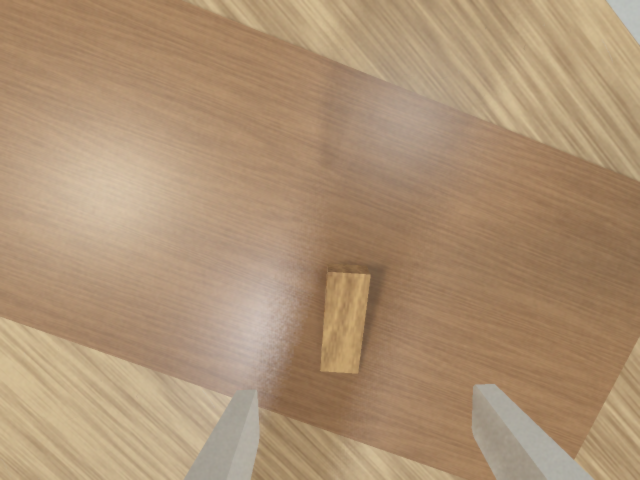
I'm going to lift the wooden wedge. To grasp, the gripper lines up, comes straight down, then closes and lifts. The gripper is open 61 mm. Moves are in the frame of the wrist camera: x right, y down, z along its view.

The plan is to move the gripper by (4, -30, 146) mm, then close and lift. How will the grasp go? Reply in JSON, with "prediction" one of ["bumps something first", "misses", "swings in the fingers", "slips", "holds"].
{"prediction": "holds"}

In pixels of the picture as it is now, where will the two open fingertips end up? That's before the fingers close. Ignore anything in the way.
(298, 270) and (394, 268)

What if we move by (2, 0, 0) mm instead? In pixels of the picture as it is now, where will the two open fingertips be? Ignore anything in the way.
(264, 412) and (478, 407)

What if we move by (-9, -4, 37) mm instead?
(250, 360) and (413, 356)

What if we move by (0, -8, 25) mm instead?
(269, 360) and (445, 356)
